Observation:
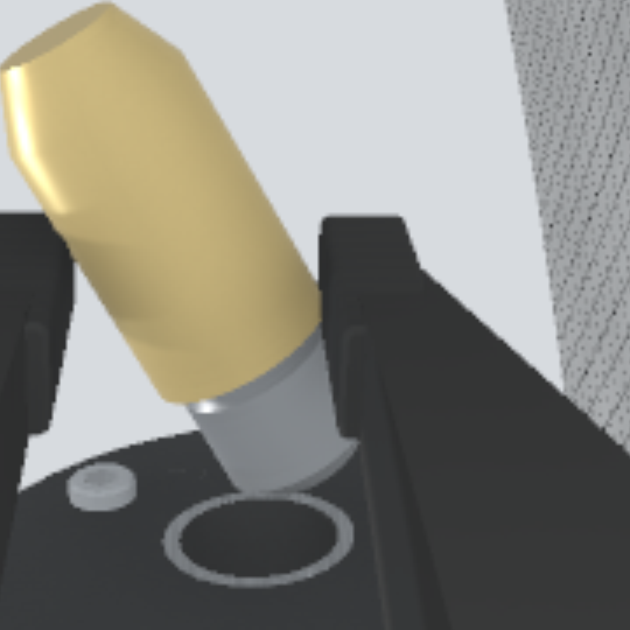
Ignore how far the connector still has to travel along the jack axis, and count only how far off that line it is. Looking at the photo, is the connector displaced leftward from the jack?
No
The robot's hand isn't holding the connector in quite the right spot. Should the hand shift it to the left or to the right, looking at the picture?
It should shift it to the left.
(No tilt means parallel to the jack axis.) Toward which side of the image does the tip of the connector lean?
Right
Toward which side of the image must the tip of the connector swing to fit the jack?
Left
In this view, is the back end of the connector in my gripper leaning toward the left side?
Yes
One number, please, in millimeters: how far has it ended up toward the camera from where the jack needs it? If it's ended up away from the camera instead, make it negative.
-2.5 mm
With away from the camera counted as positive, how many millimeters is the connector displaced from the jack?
2.5 mm
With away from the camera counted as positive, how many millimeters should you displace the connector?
-2.5 mm
